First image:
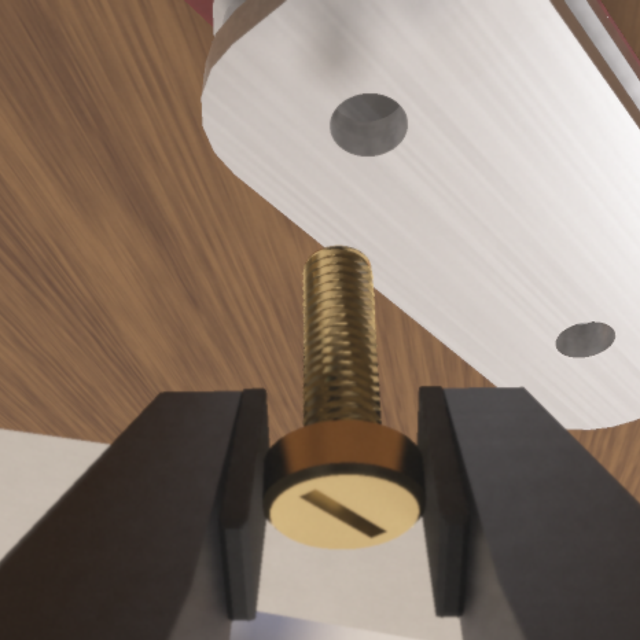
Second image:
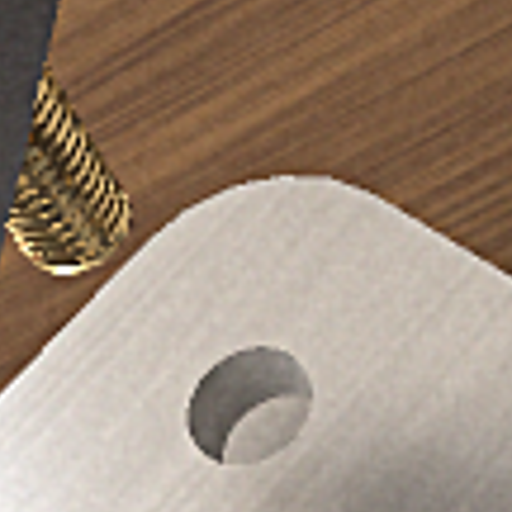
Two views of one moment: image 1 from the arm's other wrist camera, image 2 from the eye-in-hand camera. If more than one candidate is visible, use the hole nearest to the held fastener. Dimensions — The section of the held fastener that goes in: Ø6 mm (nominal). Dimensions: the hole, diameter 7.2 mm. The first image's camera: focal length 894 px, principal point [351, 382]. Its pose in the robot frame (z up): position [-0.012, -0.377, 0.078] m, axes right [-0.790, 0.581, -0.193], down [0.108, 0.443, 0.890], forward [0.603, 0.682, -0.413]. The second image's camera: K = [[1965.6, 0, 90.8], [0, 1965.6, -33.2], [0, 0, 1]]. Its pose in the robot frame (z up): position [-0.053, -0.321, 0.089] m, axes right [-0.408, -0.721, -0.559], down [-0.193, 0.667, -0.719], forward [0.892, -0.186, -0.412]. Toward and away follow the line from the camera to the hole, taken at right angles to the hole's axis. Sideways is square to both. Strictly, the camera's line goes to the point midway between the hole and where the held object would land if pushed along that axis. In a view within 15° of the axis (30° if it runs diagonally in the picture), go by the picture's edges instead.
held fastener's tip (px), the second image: [78, 228]
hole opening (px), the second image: [249, 404]
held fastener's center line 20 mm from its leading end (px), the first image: [343, 467]
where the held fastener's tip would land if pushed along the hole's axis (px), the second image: [186, 374]

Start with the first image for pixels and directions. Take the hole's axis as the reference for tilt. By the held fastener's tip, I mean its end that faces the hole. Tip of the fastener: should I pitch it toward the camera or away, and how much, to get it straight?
Toward, 3°

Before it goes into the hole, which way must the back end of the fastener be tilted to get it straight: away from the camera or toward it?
The back end must be tilted 3° away from the camera.
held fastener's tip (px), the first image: [337, 268]
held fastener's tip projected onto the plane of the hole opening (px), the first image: [336, 156]
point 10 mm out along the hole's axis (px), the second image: [177, 303]
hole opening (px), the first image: [368, 126]

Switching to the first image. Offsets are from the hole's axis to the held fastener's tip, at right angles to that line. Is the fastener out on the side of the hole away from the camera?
Yes
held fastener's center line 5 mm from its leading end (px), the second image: [41, 169]

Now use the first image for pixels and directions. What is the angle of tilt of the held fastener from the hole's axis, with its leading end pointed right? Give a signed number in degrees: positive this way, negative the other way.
-1
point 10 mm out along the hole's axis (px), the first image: [372, 203]
